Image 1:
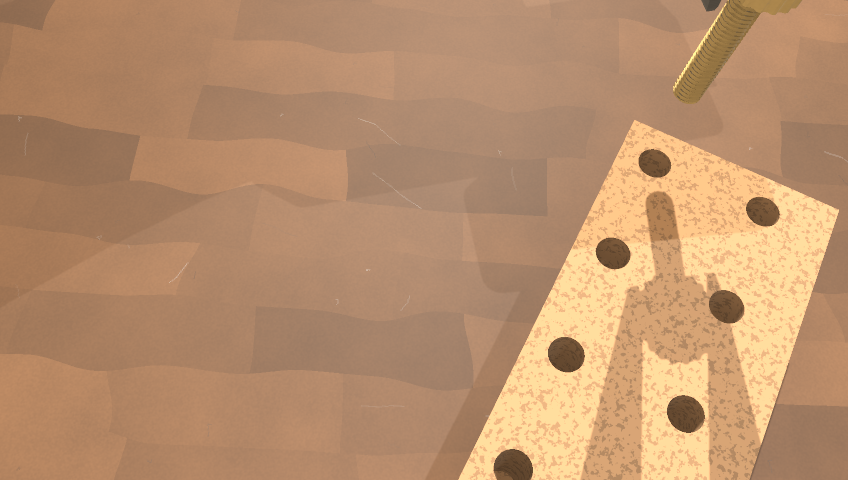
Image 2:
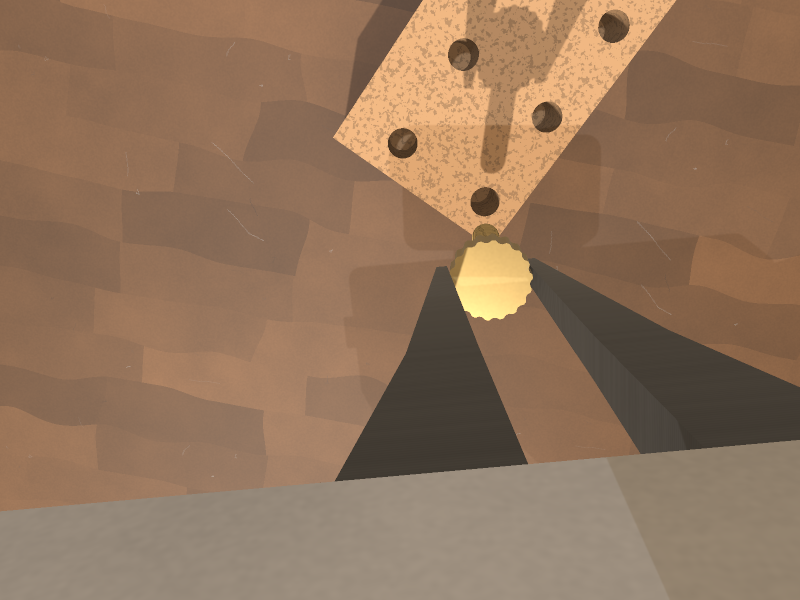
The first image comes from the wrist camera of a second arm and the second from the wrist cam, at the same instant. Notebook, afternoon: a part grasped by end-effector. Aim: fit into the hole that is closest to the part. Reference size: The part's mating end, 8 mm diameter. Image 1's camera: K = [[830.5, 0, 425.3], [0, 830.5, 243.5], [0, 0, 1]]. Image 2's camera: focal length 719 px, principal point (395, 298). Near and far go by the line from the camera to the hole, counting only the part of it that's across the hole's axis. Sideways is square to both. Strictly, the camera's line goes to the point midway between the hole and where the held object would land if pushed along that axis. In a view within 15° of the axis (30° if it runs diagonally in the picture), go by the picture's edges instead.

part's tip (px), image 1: (686, 92)
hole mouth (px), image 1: (654, 163)
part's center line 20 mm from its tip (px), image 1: (720, 42)
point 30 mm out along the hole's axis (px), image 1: (689, 101)
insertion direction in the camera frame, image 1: [-0.05, 0.43, 0.90]
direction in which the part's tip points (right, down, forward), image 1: [-0.13, 0.45, 0.88]
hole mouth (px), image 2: (484, 201)
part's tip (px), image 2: (485, 236)
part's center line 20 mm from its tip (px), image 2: (487, 252)
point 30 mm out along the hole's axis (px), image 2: (496, 219)
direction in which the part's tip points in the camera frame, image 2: [0.09, -0.30, 0.95]
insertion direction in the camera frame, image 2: [0.01, -0.29, 0.96]
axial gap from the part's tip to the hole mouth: 25 mm
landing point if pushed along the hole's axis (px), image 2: (476, 220)
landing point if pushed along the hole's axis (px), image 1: (657, 144)
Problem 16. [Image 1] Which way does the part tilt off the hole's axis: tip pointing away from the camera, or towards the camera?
towards
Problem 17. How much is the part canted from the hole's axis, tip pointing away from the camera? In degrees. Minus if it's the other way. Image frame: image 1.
-3.6
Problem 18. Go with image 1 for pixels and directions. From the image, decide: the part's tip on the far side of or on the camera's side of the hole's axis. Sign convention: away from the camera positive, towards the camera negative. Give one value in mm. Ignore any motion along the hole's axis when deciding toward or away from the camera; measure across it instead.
6
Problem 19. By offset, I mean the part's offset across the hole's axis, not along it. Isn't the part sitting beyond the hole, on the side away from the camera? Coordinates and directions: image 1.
Yes
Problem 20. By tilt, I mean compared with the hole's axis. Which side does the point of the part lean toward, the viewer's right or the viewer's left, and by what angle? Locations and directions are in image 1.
The viewer's left, 3.5°
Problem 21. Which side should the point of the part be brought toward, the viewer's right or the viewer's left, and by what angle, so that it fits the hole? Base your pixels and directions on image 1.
The viewer's right, 3.5°
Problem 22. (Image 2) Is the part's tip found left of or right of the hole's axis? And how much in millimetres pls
2 mm left
